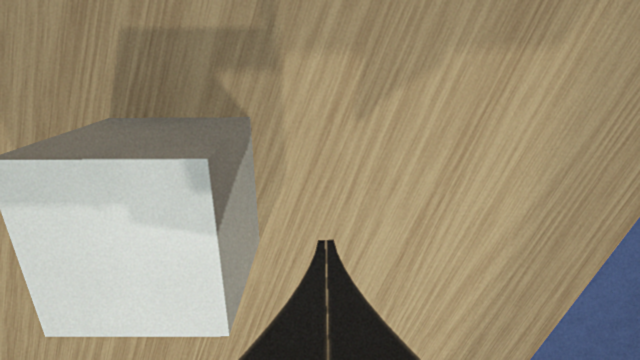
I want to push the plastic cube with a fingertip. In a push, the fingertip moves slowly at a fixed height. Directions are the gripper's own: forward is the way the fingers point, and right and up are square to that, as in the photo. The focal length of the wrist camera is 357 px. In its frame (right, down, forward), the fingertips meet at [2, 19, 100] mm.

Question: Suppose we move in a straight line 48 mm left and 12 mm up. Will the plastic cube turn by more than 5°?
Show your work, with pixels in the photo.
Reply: The push goes from [326, 247] to [147, 211].
In the photo, it goes mostly left.
The center of mass is at [161, 212]. Projected to the push's height, it's at [126, 247].
The push's line passes above the center of mass.
Pushing left, above the center of mass, turns it counterclockwise.
Answer: Yes
